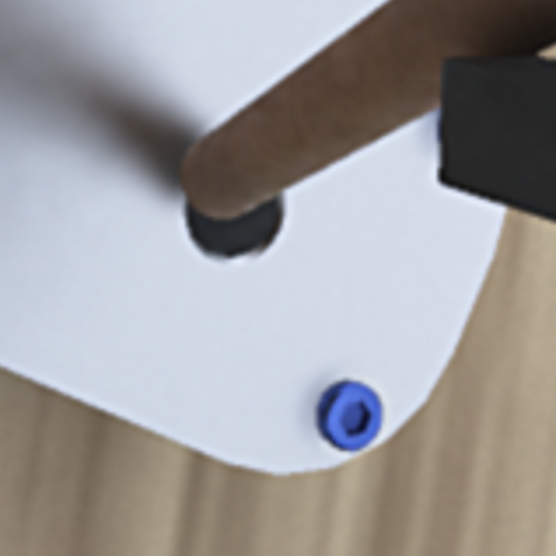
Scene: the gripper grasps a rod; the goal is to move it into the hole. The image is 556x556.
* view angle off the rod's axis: 17 deg
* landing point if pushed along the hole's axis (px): (207, 172)
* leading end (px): (221, 176)
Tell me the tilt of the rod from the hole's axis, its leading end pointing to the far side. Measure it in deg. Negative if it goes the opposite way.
15
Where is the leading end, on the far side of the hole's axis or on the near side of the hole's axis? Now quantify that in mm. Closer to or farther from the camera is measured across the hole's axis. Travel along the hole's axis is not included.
2.5 mm to the near side
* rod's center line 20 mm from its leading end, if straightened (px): (389, 226)
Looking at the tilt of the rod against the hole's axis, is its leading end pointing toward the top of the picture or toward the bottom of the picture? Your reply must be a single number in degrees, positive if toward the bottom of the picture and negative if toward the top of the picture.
12
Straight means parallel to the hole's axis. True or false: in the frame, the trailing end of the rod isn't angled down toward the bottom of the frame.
True
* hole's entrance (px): (235, 208)
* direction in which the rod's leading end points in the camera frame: [-0.22, 0.28, 0.94]
